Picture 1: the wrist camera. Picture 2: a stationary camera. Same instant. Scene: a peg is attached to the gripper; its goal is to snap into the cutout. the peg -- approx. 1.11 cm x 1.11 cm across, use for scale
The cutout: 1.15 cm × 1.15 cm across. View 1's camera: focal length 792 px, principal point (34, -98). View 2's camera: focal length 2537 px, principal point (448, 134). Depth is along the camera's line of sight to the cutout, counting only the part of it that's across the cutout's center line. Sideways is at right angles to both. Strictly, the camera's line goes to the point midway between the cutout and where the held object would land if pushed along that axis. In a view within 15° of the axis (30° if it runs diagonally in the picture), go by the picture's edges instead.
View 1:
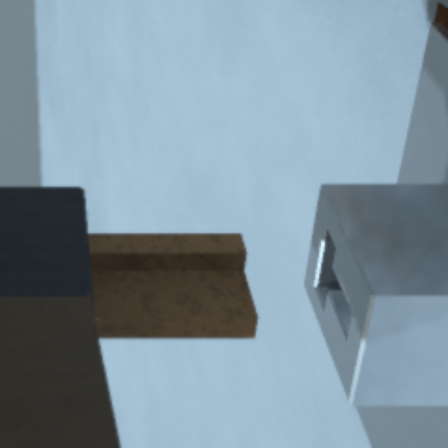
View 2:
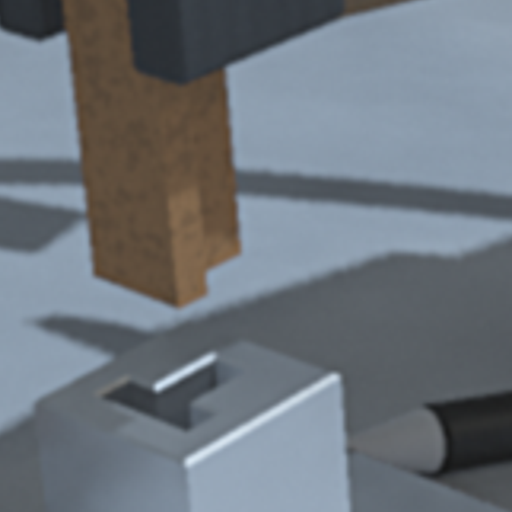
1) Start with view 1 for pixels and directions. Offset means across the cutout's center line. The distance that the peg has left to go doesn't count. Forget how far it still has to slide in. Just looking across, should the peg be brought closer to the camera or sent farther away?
closer
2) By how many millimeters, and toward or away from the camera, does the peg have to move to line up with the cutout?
1 mm toward the camera.
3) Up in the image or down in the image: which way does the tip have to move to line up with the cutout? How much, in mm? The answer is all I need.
0 mm
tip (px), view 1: (246, 293)
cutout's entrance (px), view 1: (333, 289)
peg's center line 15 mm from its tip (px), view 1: (140, 293)
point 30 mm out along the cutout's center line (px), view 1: (120, 289)
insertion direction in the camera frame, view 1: [1.00, 0.00, 0.00]
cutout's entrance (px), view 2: (187, 385)
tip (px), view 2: (181, 270)
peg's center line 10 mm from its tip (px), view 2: (171, 167)
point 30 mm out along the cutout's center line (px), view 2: (157, 78)
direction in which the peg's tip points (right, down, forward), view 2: [0.05, 0.92, 0.38]
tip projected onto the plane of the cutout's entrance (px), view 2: (193, 390)
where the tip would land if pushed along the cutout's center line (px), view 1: (331, 293)
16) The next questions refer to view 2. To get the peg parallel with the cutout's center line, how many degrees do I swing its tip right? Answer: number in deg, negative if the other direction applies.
0.0
